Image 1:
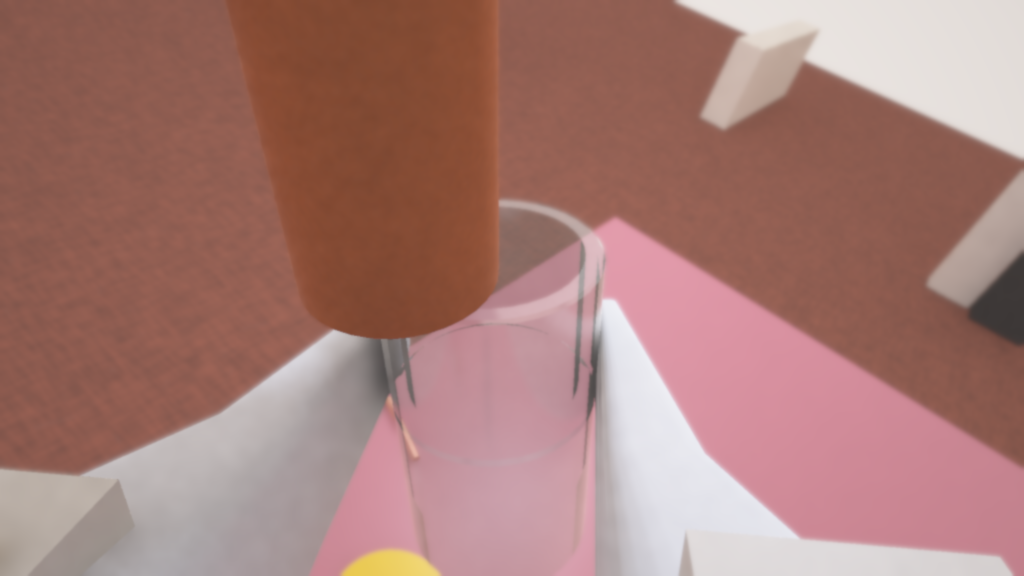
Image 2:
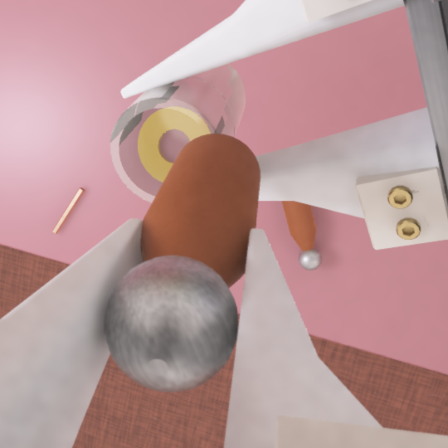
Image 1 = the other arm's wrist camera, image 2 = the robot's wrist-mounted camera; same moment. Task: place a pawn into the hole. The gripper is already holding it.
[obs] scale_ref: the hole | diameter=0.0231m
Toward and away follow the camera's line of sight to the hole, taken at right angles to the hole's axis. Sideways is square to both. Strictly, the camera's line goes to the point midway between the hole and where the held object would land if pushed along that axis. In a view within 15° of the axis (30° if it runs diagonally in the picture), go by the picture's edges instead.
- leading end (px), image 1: (400, 275)
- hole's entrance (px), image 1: (487, 251)
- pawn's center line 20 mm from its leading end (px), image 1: (376, 82)
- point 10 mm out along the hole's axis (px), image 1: (484, 172)
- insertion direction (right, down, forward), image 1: [0.02, 0.82, 0.57]
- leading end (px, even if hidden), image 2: (216, 175)
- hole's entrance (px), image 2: (165, 155)
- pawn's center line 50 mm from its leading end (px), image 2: (180, 295)
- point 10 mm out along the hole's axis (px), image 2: (154, 172)
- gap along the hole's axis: 3.3 mm
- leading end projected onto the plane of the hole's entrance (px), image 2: (219, 169)
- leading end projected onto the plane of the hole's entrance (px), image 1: (403, 301)
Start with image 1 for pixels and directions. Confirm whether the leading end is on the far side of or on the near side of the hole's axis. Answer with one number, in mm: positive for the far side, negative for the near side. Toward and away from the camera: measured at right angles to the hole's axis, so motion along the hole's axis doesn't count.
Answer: -8.9
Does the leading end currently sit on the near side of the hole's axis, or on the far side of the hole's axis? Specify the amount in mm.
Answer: near side, 8.9 mm
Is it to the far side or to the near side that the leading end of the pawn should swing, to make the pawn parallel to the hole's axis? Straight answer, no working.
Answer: near side
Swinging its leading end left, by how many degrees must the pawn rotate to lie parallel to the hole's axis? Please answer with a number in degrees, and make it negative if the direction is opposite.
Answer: -1
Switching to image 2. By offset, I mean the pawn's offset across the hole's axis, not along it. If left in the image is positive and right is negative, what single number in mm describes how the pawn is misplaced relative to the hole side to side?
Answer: -12.8 mm
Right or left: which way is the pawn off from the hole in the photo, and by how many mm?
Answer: Right, 12.8 mm
